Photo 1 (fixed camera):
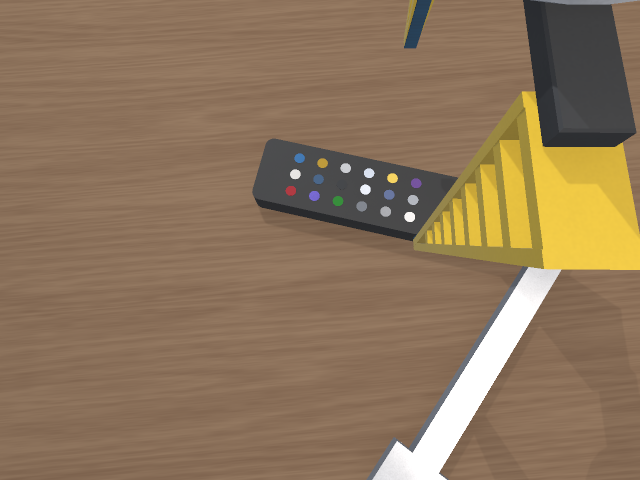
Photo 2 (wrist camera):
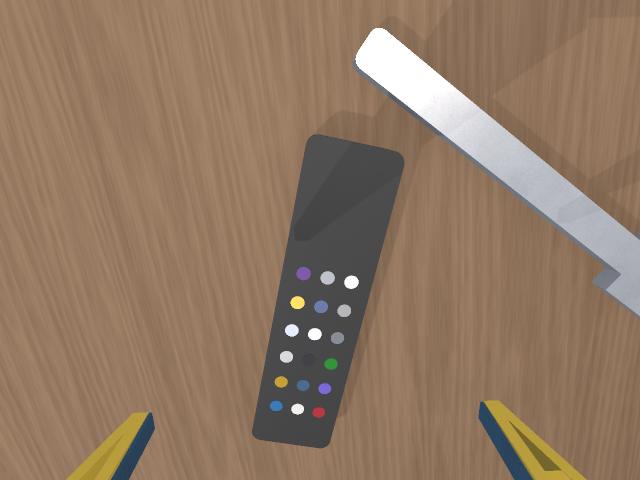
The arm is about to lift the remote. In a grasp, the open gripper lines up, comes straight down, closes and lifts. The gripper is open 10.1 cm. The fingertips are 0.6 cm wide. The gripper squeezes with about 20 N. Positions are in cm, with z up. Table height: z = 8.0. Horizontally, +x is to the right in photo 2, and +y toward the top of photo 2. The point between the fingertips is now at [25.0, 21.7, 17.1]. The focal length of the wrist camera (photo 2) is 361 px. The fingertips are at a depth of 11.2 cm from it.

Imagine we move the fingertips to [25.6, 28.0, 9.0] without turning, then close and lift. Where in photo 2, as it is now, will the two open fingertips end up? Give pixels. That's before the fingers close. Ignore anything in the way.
[219, 179] and [433, 174]

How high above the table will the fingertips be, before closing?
1.0 cm

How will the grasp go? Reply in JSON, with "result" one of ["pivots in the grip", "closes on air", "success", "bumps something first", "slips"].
{"result": "success"}

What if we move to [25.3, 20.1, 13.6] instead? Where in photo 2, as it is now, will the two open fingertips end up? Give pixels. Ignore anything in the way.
[201, 385] and [443, 377]

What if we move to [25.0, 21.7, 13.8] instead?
[187, 357] and [442, 349]

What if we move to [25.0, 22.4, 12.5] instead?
[196, 322] and [433, 316]
